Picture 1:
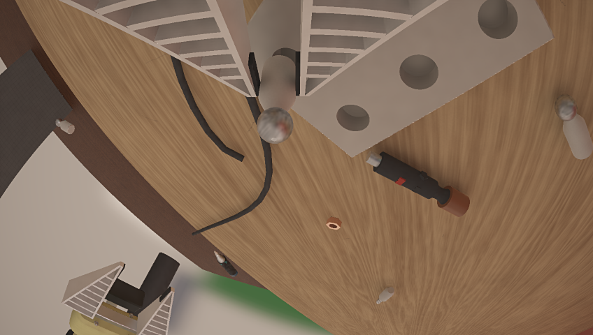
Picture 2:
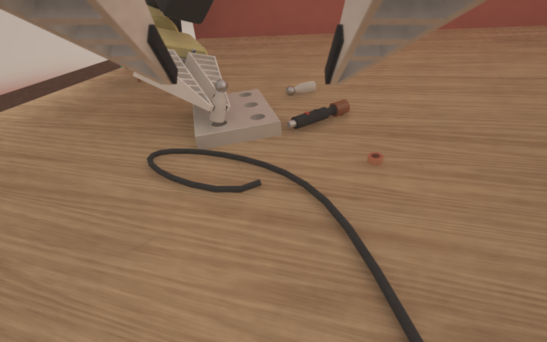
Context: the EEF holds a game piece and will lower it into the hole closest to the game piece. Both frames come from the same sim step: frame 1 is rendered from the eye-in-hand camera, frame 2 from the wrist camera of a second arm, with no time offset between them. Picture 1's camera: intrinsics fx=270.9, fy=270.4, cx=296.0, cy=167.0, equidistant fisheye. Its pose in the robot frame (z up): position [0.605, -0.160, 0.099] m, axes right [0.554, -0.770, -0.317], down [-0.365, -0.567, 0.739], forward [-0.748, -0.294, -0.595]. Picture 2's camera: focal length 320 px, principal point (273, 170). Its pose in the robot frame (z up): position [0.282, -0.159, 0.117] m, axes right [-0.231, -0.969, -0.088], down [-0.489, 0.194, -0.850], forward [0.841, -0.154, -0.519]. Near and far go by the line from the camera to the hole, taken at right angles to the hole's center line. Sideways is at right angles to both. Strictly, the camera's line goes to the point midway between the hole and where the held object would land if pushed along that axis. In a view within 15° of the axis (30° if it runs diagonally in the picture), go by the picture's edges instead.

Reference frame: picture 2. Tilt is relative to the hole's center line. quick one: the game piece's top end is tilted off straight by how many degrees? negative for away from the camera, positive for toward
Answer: -7°

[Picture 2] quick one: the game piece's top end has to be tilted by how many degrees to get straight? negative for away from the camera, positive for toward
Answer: +7°

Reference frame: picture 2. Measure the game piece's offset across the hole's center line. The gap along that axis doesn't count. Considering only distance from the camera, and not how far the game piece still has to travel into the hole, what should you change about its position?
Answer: Move it farther from the camera

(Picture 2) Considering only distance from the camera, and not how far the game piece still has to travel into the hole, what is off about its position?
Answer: It is too close to the camera

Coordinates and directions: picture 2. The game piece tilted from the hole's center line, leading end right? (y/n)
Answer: No

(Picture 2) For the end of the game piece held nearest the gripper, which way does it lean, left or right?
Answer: right

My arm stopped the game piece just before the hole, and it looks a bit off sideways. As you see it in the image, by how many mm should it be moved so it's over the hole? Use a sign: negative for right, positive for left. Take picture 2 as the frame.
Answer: -1.6 mm

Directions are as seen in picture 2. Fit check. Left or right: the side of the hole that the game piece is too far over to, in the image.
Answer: Left

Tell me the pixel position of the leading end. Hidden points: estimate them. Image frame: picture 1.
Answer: (279, 67)

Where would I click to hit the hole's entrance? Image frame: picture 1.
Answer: (288, 64)

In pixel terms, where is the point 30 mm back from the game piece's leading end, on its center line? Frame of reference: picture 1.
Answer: (274, 127)

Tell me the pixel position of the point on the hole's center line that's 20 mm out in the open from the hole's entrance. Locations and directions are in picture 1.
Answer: (267, 92)

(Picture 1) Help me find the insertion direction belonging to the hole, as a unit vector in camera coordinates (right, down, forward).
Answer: [0.32, -0.74, 0.59]

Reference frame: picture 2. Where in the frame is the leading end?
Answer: (216, 120)

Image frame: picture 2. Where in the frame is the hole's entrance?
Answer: (219, 123)

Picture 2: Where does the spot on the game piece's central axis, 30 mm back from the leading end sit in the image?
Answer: (221, 85)

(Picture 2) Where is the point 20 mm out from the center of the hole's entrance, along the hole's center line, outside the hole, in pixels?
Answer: (215, 101)

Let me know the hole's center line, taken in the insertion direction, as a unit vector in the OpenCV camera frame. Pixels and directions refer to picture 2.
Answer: [0.09, 0.85, 0.52]

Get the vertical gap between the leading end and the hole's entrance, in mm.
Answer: 3.3 mm

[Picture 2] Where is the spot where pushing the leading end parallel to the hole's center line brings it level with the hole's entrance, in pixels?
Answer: (217, 124)

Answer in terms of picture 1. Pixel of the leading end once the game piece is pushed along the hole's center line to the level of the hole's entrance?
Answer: (282, 63)

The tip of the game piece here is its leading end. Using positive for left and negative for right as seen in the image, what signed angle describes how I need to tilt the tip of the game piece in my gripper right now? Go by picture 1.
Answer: -18°

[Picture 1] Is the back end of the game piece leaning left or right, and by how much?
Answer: Right, 18°

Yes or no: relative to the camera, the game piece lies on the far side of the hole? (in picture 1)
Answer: Yes

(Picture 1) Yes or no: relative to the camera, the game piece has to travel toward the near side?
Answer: Yes
